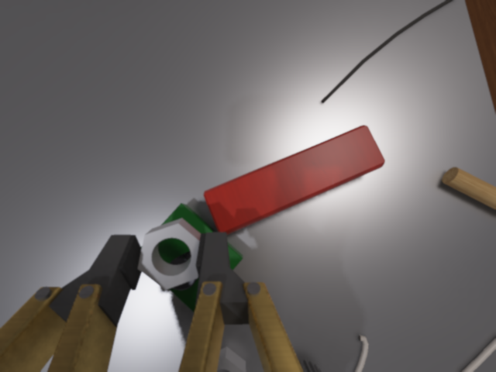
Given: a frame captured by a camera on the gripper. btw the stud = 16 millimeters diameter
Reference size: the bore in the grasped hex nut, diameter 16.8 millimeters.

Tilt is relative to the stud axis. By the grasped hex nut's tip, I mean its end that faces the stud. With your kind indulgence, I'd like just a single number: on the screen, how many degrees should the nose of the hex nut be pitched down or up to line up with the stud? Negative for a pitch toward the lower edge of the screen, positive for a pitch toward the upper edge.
-10°

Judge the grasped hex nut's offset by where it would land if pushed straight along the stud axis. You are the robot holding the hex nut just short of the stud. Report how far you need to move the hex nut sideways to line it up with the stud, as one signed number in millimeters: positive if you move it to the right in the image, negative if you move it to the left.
+2.1 mm

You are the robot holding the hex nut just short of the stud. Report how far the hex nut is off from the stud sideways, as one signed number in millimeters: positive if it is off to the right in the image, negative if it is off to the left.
-2.1 mm

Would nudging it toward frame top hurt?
Yes

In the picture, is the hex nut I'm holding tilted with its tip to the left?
Yes

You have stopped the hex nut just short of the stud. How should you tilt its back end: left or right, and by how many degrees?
Left, 6°

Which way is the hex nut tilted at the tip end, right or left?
Left
